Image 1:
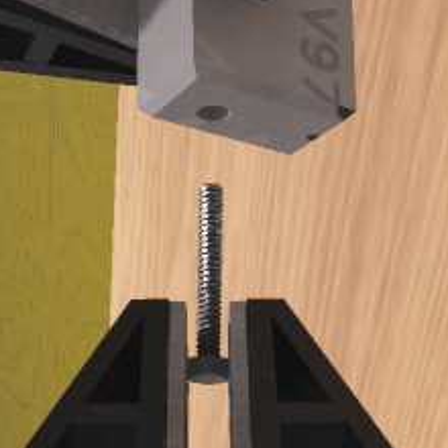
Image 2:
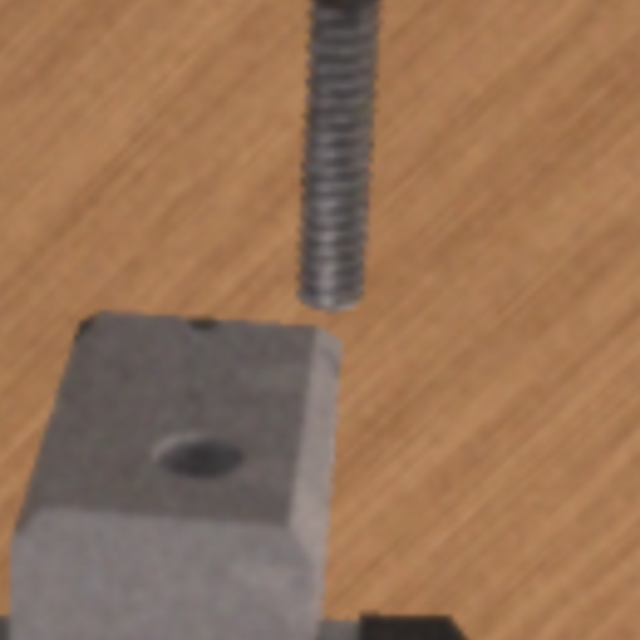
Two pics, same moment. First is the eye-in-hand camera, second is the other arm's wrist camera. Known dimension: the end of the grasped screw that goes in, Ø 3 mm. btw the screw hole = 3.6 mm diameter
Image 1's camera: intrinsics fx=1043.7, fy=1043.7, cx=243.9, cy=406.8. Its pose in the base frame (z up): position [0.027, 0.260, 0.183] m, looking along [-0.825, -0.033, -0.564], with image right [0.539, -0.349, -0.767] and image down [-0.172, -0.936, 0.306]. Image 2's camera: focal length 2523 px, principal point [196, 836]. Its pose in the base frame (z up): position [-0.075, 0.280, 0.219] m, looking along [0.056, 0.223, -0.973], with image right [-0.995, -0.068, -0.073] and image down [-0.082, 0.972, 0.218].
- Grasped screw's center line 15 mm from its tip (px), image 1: [209, 307]
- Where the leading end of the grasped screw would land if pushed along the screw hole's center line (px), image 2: [320, 435]
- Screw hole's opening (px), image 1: [213, 113]
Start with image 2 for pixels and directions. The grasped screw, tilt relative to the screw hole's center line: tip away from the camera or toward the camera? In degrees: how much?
Away, 2 degrees
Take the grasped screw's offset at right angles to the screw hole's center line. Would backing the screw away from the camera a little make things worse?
Yes
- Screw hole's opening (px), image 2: [198, 455]
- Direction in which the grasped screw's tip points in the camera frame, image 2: [-0.01, 0.78, 0.62]
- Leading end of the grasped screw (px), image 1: [211, 187]
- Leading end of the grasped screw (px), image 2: [330, 297]
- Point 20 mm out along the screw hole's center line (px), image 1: [214, 280]
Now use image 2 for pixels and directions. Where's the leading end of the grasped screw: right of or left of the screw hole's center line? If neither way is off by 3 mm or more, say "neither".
Right
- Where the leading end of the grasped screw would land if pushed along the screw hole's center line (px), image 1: [210, 136]
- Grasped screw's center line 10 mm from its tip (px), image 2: [341, 70]
